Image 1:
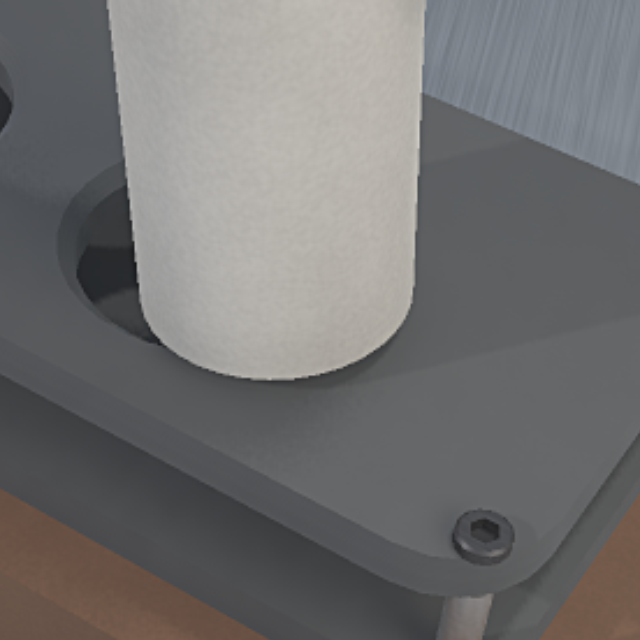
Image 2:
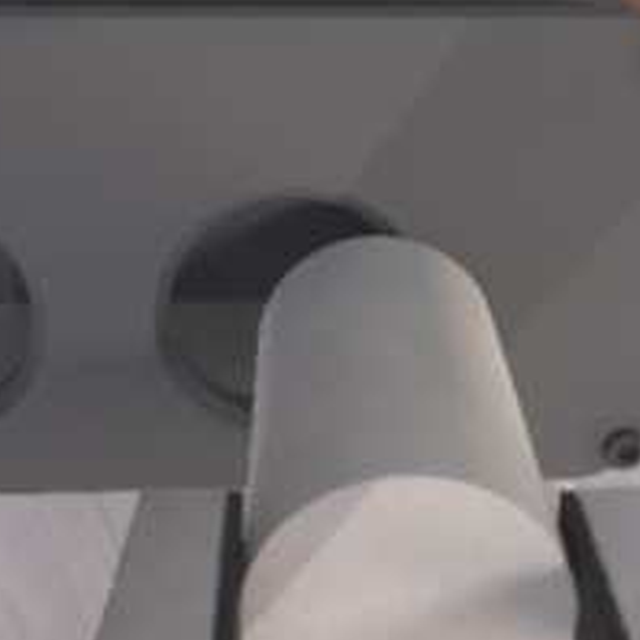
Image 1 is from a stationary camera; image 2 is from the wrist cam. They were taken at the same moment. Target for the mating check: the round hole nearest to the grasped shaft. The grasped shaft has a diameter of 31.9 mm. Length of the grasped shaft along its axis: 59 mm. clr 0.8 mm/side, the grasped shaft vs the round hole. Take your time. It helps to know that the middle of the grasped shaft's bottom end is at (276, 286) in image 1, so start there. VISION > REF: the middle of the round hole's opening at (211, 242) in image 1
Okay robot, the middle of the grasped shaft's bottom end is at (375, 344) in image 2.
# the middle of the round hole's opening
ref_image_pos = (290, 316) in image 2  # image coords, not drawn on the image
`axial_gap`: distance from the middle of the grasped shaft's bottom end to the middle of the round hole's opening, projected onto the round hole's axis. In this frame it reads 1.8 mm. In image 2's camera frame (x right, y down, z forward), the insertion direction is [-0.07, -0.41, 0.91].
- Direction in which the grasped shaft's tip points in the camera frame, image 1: [0.05, 0.67, 0.74]
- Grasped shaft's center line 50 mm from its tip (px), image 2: (401, 565)
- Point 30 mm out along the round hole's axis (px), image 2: (315, 429)
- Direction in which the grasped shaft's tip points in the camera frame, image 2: [0.03, -0.41, 0.91]
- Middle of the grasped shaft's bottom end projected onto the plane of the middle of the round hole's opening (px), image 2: (373, 338)
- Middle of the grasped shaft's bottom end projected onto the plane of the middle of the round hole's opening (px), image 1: (275, 297)
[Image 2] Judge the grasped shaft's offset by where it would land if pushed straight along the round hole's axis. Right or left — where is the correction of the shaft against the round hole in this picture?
Left
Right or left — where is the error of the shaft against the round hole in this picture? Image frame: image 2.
Right
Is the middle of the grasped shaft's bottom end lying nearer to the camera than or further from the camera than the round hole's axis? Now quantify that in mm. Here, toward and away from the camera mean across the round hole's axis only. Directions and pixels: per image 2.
Further, 7 mm
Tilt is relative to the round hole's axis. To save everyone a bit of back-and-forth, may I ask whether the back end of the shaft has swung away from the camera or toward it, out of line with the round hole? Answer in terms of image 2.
Toward
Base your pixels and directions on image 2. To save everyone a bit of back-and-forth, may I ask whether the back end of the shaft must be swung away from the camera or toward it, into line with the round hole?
Away
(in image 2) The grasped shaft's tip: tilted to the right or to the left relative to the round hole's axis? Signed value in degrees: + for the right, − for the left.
5
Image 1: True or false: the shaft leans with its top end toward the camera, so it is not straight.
False
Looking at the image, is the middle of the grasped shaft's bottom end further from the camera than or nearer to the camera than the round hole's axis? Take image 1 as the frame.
Nearer
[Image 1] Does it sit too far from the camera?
No.
